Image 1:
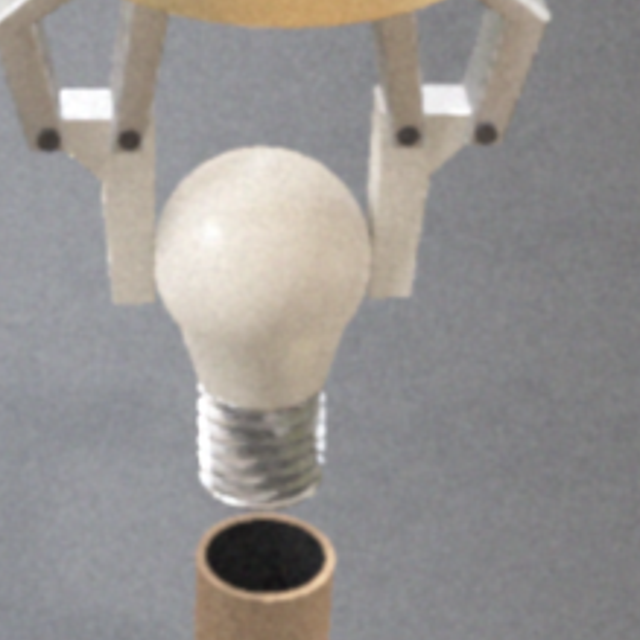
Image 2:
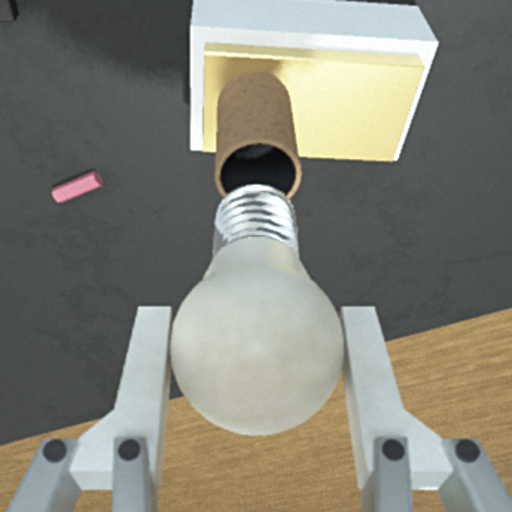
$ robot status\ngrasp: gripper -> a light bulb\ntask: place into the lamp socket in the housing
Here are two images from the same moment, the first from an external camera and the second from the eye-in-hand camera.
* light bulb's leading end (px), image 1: (262, 479)
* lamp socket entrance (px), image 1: (265, 555)
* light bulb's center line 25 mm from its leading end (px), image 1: (262, 378)
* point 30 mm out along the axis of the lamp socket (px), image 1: (270, 444)
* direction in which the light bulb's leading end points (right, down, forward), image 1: [-0.03, 0.84, 0.54]
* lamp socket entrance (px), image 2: (258, 176)
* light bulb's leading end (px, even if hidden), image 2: (255, 216)
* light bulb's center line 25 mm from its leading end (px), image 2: (256, 269)
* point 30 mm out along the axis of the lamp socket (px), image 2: (261, 236)
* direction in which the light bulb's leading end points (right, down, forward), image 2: [0.02, -0.73, 0.68]
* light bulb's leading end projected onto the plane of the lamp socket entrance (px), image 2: (253, 177)
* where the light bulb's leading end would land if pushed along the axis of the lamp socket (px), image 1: (258, 556)
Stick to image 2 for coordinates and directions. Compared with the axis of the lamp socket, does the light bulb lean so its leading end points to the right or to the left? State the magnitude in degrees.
1 degree right
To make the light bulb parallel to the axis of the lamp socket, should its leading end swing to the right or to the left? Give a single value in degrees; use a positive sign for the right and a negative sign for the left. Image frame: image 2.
-1
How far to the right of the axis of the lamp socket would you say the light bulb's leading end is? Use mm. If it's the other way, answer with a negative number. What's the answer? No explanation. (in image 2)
-1.5
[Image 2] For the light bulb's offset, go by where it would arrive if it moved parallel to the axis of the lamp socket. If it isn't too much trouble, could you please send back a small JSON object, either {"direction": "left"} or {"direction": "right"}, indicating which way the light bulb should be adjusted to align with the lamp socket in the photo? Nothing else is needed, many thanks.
{"direction": "right"}
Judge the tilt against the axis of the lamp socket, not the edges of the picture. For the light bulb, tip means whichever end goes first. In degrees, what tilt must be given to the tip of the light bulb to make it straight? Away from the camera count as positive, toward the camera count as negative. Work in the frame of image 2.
-4°
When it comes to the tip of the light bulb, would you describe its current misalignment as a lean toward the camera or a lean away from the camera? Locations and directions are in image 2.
Away
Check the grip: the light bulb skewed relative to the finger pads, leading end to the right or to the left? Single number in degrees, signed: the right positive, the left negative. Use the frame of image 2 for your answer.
+1
